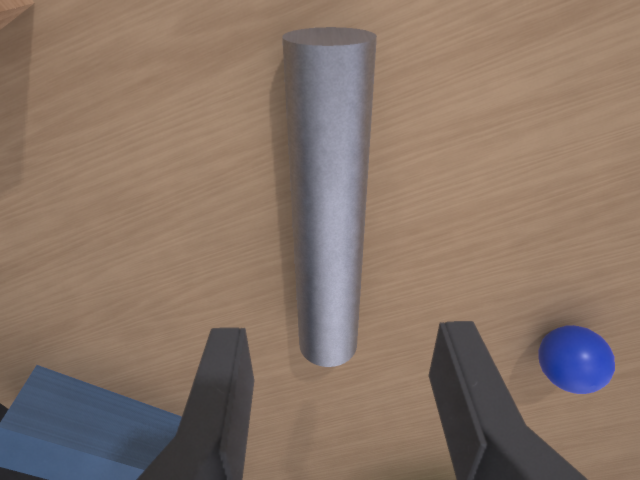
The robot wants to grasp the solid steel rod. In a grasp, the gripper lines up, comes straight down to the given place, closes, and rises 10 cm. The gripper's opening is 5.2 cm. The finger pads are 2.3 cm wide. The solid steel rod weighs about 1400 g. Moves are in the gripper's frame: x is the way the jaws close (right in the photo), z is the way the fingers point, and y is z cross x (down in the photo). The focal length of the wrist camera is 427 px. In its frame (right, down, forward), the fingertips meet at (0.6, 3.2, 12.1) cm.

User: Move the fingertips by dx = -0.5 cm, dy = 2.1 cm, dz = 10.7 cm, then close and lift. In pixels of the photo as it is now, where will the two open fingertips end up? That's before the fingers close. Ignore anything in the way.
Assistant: (269, 215) and (369, 212)

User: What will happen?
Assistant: It's held firmly, and lifts cleanly.
